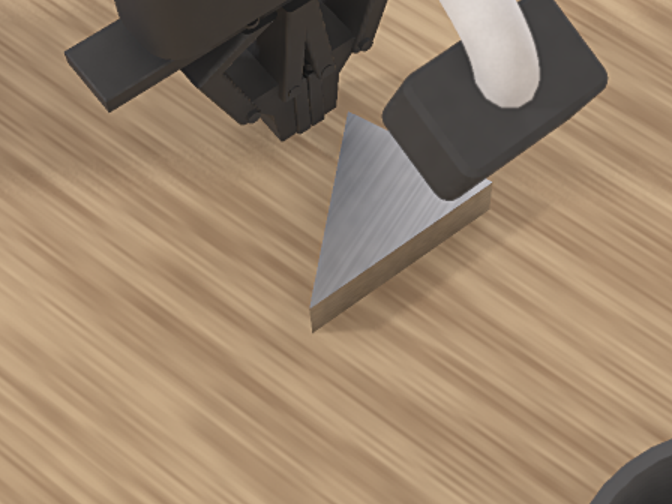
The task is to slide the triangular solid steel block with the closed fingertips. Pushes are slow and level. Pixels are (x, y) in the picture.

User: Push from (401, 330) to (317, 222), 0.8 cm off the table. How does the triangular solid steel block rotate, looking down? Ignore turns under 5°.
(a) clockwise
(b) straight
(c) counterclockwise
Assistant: a
